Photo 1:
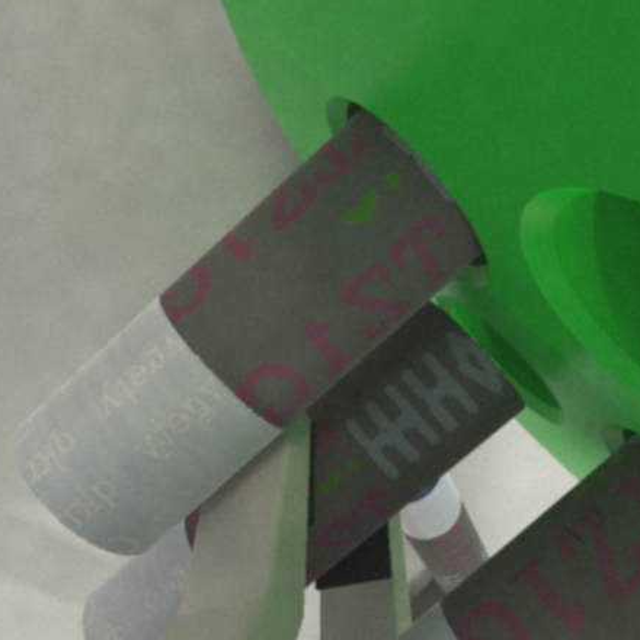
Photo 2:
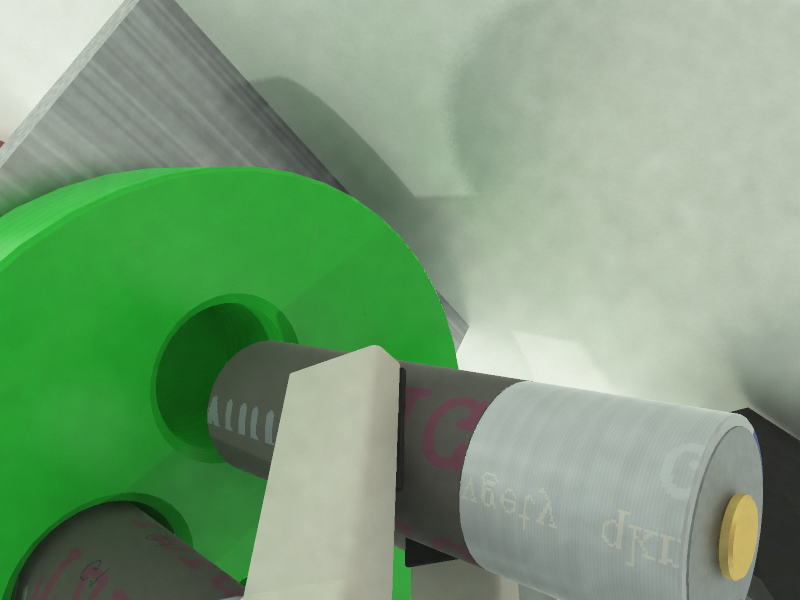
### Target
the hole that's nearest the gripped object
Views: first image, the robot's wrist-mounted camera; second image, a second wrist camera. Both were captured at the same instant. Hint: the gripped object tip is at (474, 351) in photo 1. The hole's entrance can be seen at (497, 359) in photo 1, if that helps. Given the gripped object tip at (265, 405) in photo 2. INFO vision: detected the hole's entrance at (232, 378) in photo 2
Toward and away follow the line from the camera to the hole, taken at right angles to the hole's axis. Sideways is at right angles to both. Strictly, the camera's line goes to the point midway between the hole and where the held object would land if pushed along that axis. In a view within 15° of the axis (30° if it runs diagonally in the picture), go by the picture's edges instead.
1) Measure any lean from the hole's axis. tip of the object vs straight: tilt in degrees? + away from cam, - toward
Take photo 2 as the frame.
+2°
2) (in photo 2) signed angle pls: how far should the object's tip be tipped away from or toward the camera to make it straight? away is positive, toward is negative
-2°
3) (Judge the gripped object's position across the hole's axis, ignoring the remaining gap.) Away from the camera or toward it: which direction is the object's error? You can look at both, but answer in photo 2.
Away from the camera.
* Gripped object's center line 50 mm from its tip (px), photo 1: (225, 563)
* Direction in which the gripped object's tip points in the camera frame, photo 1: [0.74, -0.66, -0.13]
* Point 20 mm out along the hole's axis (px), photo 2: (312, 408)
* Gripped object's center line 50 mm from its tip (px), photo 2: (533, 479)
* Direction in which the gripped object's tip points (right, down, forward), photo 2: [-0.72, -0.05, 0.69]
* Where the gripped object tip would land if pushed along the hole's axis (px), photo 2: (255, 401)
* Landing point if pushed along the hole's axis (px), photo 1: (488, 339)
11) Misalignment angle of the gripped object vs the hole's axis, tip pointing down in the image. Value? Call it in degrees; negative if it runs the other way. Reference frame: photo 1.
1
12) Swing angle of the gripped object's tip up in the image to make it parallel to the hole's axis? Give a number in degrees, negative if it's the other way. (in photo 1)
1
